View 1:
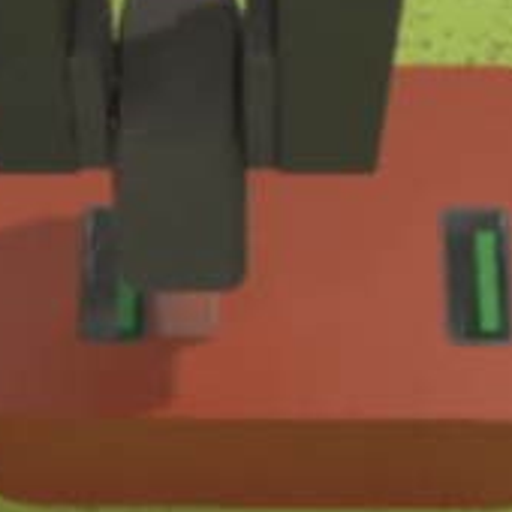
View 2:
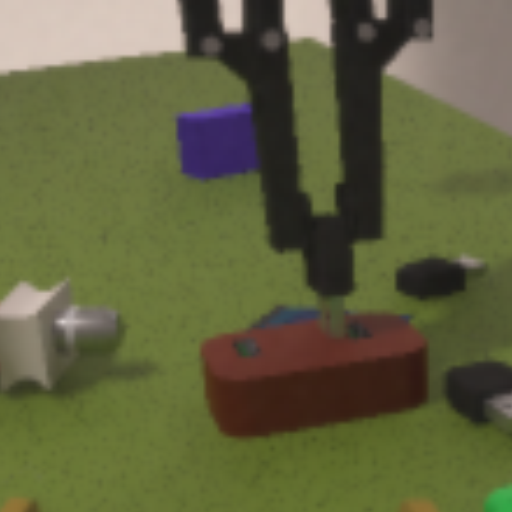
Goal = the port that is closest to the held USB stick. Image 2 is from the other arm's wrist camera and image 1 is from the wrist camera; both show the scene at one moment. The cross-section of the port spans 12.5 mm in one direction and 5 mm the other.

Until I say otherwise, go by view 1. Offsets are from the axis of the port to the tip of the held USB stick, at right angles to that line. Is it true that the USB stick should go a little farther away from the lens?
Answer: Yes

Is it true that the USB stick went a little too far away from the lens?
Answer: No

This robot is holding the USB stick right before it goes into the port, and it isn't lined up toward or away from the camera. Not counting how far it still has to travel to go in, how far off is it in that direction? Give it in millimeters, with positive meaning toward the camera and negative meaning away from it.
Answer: +0.7 mm

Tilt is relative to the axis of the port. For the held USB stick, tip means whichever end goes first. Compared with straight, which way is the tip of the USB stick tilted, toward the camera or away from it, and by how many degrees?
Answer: Away from the camera, 2°

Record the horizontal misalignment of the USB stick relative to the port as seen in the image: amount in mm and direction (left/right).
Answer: 6.0 mm right

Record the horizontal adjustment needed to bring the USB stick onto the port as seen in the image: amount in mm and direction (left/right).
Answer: 6.0 mm left

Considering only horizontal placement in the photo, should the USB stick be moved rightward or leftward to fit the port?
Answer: It should be moved leftward.
